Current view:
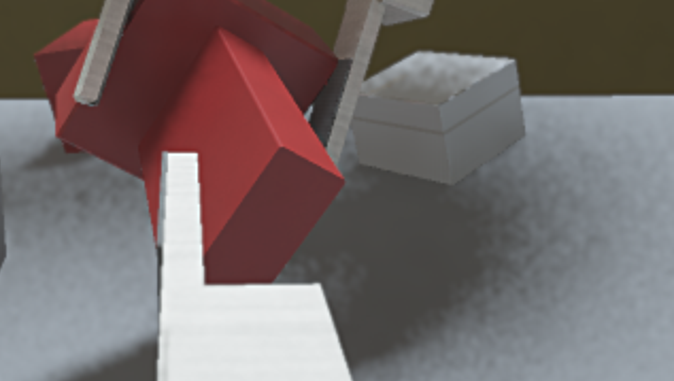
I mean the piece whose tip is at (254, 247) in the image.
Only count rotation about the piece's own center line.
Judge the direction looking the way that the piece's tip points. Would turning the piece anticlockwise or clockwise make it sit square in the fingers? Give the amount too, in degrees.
10° clockwise
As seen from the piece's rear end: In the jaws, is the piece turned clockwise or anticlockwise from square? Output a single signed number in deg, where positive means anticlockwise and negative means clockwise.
10
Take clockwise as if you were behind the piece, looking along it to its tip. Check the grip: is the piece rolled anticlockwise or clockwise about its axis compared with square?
anticlockwise
